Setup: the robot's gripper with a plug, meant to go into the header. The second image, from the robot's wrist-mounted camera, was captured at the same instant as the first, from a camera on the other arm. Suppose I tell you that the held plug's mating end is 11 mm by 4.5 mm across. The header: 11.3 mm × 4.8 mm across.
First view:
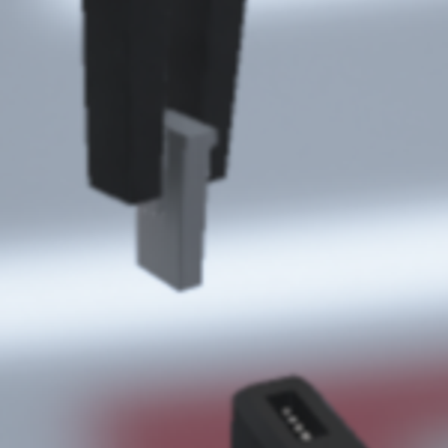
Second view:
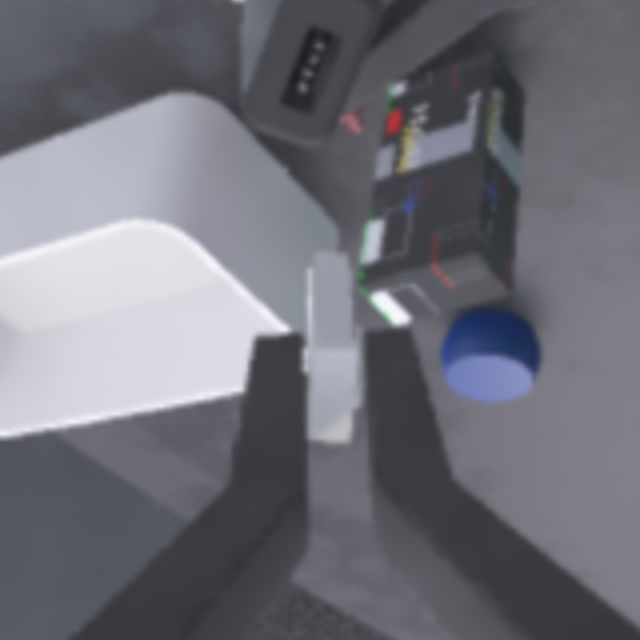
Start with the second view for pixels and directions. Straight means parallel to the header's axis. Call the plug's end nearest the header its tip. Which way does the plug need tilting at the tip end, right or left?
Left
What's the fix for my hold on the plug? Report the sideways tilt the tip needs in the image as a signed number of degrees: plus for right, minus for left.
-2°
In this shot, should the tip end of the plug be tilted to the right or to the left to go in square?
It should be tilted to the left.
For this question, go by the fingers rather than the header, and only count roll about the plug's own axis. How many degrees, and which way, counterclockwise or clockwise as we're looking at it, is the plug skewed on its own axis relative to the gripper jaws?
6 degrees clockwise
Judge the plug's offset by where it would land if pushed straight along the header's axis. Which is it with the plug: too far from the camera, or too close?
Too far from the camera, 25.3 mm.
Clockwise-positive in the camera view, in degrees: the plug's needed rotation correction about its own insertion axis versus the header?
17°
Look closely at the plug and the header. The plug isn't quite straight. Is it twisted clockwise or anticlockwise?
anticlockwise
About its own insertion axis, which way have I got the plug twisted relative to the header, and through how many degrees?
Counterclockwise, through 17 degrees.
